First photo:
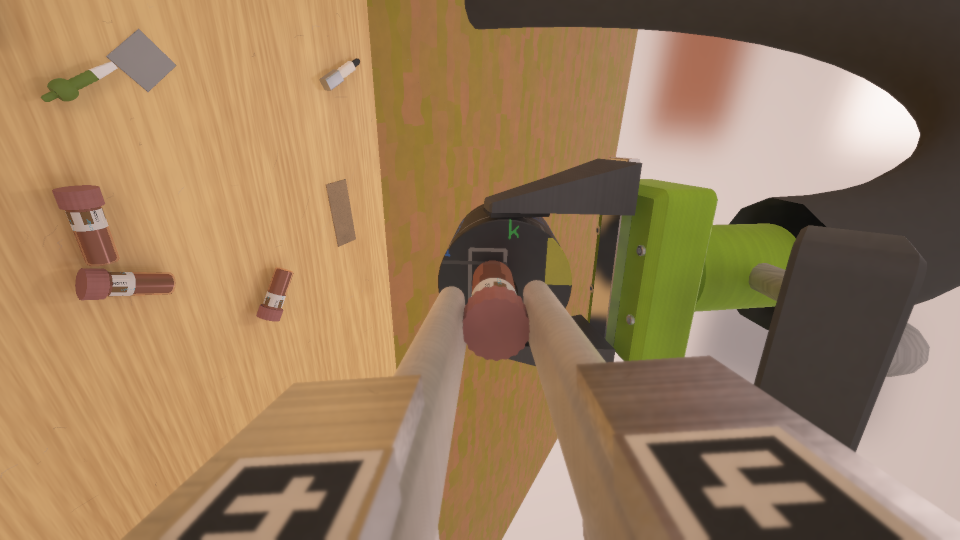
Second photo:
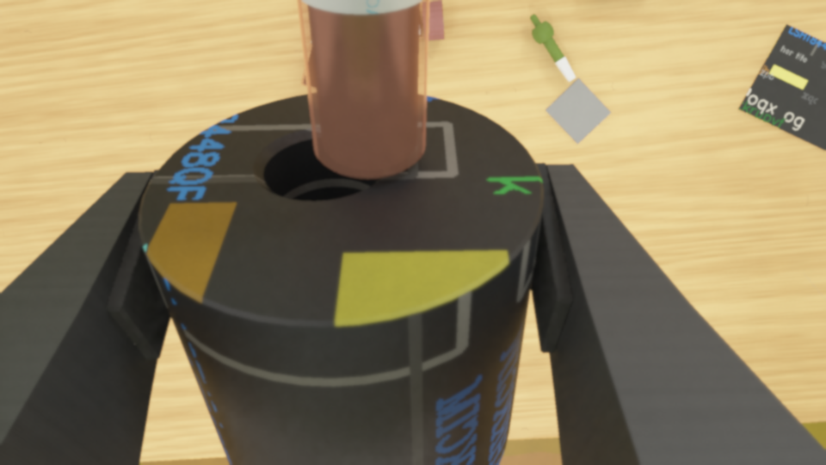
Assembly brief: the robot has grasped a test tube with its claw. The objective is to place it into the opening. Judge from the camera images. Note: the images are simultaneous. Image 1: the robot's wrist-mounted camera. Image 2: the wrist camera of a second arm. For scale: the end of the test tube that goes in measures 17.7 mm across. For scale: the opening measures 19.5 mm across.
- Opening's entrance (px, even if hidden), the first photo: (493, 293)
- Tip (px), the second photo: (370, 149)
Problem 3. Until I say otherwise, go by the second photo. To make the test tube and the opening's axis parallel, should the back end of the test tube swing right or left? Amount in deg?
1.3° left
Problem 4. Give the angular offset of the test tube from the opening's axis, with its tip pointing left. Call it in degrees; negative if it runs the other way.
1.3
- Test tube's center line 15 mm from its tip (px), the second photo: (366, 61)
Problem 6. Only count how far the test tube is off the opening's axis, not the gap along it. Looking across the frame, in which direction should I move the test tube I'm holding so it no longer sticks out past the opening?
To the left.
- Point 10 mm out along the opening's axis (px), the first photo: (493, 302)
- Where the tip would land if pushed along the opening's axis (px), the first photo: (492, 277)
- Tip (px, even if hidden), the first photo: (492, 278)
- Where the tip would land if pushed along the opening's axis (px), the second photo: (370, 157)
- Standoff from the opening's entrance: 1.5 mm
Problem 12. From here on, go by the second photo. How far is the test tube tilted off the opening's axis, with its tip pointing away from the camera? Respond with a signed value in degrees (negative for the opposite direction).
2.4
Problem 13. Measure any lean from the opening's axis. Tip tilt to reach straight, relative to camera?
2.4° toward the camera.
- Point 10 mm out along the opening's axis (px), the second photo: (315, 104)
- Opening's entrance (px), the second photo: (322, 160)
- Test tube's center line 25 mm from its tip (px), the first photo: (494, 299)
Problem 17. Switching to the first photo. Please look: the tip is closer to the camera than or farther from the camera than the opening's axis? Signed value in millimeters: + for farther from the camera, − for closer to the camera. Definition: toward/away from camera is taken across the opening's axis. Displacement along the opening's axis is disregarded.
-7.7
